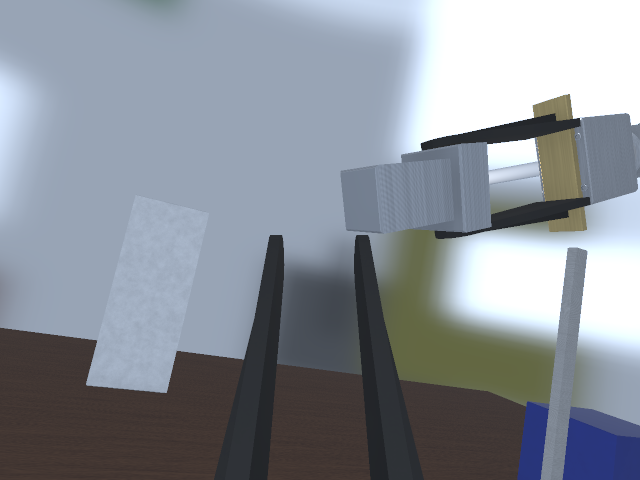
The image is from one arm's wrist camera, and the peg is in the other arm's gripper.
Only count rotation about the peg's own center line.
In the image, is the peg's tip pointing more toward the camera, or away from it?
toward

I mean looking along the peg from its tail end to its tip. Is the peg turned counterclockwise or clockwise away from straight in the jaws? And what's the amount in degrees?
5° counterclockwise

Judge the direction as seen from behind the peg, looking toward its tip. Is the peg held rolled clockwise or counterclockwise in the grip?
counterclockwise
